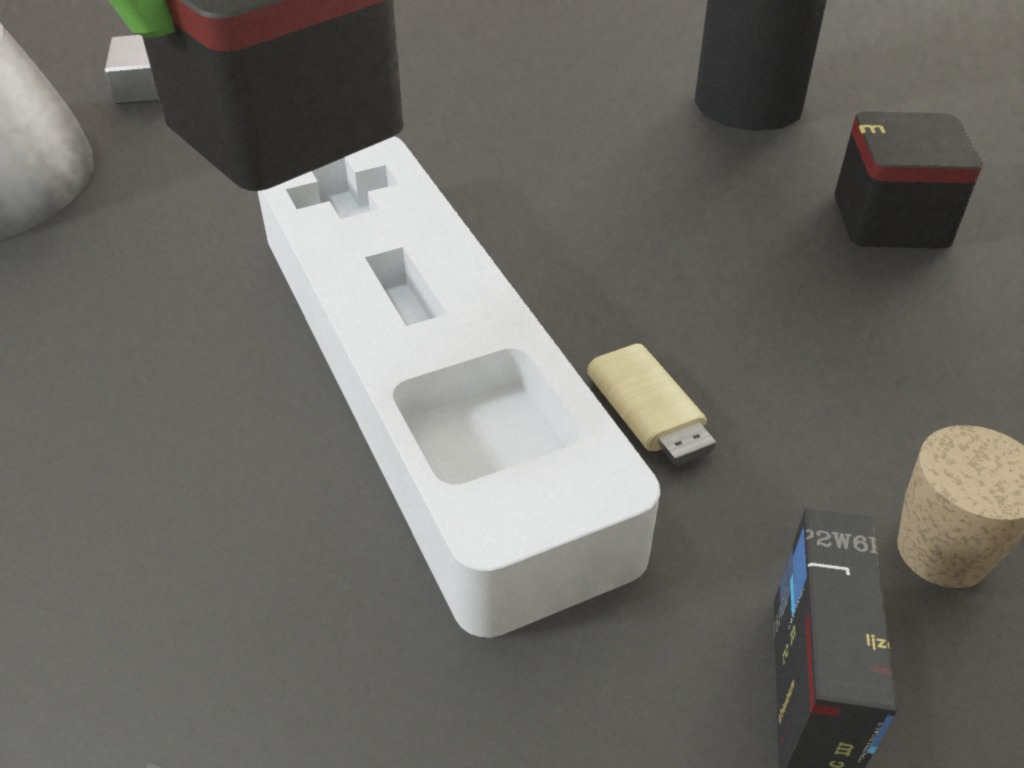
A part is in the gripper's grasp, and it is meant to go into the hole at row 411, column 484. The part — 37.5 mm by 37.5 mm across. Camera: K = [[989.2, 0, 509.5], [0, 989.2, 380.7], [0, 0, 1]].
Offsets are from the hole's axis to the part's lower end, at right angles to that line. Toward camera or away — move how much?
6 mm toward the camera.
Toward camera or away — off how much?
6 mm away from the camera.
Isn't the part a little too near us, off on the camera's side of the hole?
No
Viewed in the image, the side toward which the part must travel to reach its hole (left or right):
Right
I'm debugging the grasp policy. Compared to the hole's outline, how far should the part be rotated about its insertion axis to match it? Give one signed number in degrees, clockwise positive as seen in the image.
15°
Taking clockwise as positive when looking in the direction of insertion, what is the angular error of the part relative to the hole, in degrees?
-15°
